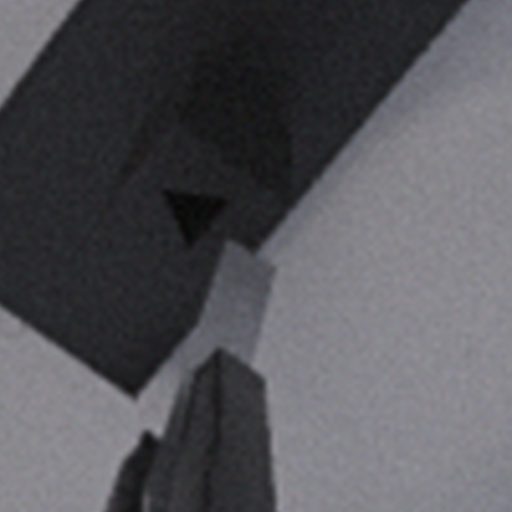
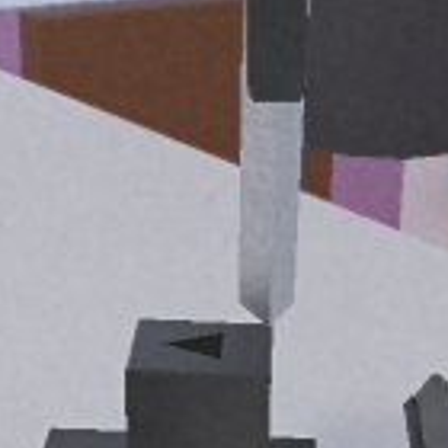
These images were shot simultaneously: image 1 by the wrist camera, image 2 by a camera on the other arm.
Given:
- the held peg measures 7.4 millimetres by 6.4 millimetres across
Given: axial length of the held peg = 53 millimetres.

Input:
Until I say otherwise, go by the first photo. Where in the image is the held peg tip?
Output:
(243, 264)
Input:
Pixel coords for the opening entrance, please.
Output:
(193, 213)
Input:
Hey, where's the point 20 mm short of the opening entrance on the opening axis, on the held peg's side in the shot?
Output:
(181, 267)
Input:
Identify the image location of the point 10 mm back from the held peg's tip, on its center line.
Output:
(232, 303)
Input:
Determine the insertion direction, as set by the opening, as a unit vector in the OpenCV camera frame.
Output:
[-0.01, -0.38, 0.93]
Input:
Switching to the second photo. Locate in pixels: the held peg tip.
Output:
(267, 312)
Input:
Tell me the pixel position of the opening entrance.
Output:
(202, 344)
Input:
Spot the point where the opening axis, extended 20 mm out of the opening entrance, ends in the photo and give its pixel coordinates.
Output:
(203, 197)
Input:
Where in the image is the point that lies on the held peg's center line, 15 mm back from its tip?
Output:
(270, 209)
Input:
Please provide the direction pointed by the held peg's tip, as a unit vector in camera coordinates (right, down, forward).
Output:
[-0.07, 0.75, 0.66]
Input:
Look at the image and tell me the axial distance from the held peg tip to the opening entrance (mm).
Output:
5.0 mm
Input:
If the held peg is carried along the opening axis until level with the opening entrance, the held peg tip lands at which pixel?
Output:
(266, 347)
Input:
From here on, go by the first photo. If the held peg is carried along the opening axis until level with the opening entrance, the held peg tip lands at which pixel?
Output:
(245, 251)
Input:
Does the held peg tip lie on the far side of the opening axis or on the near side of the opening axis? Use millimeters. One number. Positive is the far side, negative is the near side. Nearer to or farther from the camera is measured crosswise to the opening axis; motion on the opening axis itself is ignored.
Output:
4.0
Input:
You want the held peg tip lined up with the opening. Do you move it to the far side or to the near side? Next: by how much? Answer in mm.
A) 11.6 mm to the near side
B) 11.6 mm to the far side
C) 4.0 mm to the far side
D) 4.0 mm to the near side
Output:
D
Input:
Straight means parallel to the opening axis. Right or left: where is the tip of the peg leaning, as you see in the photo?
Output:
right
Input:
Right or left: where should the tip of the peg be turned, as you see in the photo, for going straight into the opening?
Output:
left
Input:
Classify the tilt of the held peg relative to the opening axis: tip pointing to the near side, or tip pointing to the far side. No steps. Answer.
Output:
near side
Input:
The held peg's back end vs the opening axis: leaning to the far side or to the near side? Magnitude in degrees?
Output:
far side, 9°
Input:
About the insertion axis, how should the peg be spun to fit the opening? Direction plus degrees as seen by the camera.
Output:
CCW 24°
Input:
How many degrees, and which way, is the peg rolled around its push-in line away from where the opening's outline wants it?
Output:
24° clockwise.
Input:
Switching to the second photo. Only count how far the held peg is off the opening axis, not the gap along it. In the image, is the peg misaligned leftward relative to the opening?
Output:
No
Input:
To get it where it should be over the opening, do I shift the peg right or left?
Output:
left
